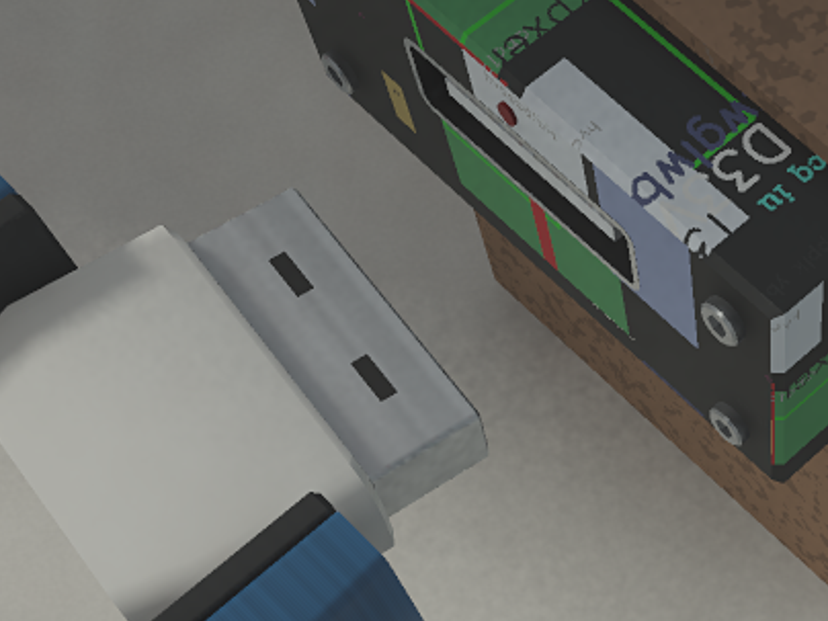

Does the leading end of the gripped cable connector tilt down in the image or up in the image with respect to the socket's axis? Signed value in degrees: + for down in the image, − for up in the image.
8
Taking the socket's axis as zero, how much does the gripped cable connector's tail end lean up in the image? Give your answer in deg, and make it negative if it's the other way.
8
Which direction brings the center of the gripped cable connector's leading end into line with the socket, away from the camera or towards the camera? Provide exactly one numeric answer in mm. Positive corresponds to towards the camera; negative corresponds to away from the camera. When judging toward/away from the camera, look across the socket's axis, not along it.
-5.2
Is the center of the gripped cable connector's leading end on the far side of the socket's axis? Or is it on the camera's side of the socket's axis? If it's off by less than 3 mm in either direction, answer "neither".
Camera's side
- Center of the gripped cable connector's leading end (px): [392, 320]
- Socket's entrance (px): [522, 164]
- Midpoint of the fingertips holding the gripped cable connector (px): [213, 405]
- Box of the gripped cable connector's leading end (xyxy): [292, 182, 492, 457]
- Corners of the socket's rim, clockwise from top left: [407, 41], [627, 236], [635, 286], [426, 100]
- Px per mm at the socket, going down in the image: 12.9
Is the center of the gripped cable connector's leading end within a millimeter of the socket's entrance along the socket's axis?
No
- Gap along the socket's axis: 18.2 mm
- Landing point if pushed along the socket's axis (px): [562, 185]
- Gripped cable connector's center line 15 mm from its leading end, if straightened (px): [243, 438]
